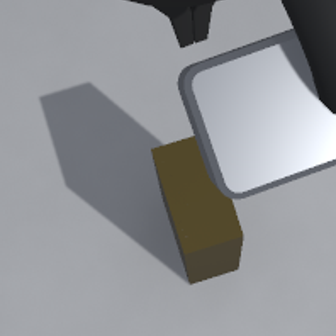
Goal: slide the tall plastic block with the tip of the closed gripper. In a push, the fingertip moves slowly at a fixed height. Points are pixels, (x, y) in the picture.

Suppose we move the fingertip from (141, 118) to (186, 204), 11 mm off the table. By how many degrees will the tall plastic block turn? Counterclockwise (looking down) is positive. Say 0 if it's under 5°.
0
